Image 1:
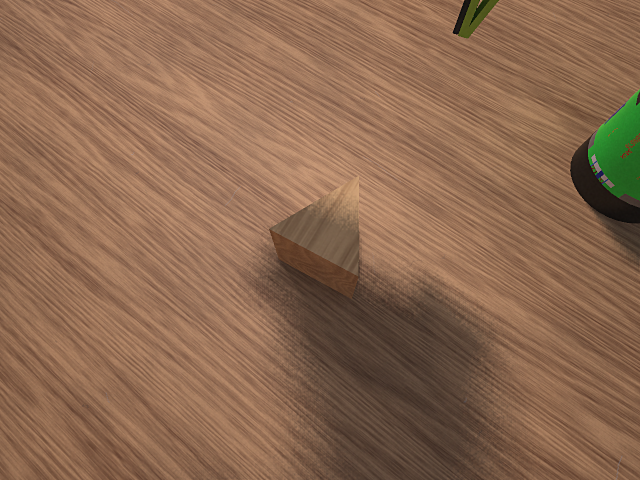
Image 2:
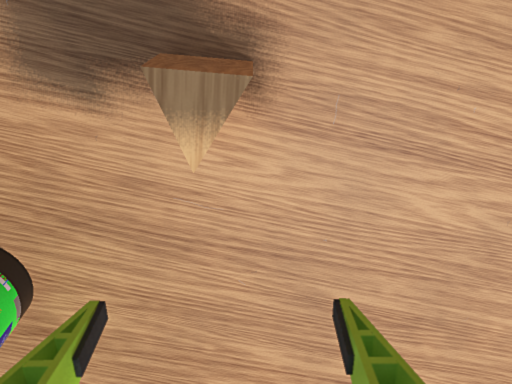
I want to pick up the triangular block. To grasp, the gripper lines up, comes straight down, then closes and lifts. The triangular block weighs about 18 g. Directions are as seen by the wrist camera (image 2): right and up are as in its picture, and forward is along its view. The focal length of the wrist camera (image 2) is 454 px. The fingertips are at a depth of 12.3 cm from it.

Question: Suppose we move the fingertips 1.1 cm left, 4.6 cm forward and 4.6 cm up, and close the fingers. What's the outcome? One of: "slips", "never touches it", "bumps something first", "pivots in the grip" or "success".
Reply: never touches it

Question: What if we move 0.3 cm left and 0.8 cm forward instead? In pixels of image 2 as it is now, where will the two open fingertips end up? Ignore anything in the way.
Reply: (106, 302) and (316, 300)

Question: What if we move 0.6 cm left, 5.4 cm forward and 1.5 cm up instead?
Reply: (137, 234) and (293, 233)
